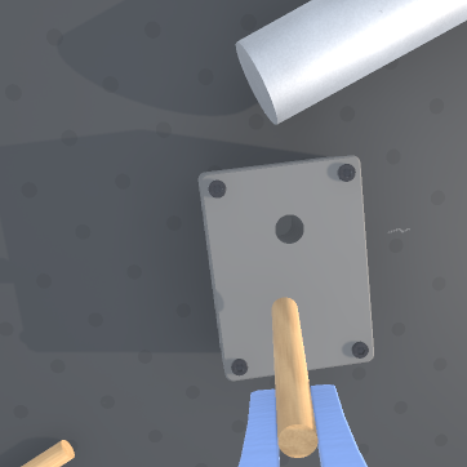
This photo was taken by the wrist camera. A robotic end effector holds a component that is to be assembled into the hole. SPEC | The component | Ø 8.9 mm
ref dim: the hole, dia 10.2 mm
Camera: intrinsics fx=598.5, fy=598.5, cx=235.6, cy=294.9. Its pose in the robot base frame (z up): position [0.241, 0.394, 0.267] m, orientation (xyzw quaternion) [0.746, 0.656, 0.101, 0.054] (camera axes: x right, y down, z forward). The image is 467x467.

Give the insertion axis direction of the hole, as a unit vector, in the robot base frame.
[0.00, 0.00, -1.00]

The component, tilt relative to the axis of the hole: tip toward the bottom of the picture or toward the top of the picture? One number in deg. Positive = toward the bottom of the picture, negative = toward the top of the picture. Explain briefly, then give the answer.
Tip at (284, 309)
50 mm back along its center line: (292, 382)
If it were straight, that would be at (315, 355)
The difference has a component of 28.4 px toward the bottom of the picture
At about 3.65 px/mm, that's 28.4 / 3.65 = 7.8 mm
Its tail end leans asin(7.8 / 50) = 9° that way, so its tip points toward the top of the picture
=> -9

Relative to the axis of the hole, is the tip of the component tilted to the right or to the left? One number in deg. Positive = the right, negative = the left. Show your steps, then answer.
Tip at (284, 309)
50 mm back along its center line: (292, 382)
If it were straight, that would be at (315, 355)
The difference has a component of 22.0 px to the left
At about 3.79 px/mm, that's 22.0 / 3.79 = 5.8 mm
Its tail end leans asin(5.8 / 50) = 7° that way, so its tip points to the right
=> 7

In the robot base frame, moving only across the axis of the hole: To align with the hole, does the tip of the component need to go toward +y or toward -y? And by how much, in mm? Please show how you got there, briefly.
Move to the right ≈ 2.9 mm, along [0.12, 0.99, 0.00]
Move toward the bottom of the picture ≈ -26.2 mm, along [0.99, -0.12, 0.00]
y: 2.9 × 0.99 + -26.2 × -0.12 = 6.0 mm
=> +y, 6.0 mm

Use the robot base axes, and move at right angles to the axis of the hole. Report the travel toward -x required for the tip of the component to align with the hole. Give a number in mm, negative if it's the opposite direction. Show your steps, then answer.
Move to the right ≈ 2.9 mm, along [0.12, 0.99, 0.00]
Move toward the bottom of the picture ≈ -26.2 mm, along [0.99, -0.12, 0.00]
x: 2.9 × 0.12 + -26.2 × 0.99 = -25.6 mm
=> 25.6

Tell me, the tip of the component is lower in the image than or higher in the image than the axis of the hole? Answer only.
Lower

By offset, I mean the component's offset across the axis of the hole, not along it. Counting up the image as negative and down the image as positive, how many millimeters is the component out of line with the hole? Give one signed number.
+26.2 mm

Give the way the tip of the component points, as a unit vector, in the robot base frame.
[-0.14, 0.13, -0.98]

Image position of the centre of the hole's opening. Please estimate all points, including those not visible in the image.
(289, 229)

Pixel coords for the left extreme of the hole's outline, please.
(275, 229)

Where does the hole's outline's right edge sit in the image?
(304, 229)

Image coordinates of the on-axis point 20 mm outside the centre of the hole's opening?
(300, 235)

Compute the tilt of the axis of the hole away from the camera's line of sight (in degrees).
11 degrees

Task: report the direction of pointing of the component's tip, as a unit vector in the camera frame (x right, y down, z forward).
[0.04, -0.36, 0.93]

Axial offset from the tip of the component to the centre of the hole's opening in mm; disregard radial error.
Can't tell exactly from nearly end-on: roughly 0 to 19 mm. A side view would settle it.

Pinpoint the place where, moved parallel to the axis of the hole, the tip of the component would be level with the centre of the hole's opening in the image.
(280, 302)

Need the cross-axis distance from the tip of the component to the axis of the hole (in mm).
26.3 mm
